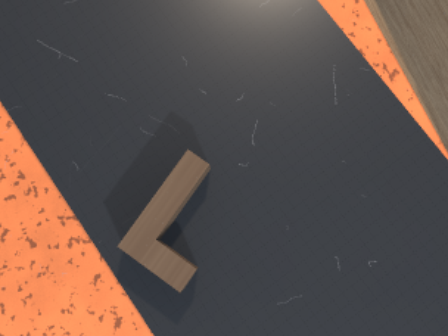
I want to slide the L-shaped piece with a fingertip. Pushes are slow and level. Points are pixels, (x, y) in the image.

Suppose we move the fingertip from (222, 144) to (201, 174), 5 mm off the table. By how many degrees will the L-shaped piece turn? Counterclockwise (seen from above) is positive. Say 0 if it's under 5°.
0

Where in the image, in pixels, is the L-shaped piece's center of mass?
(167, 223)

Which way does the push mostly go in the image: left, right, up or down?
down
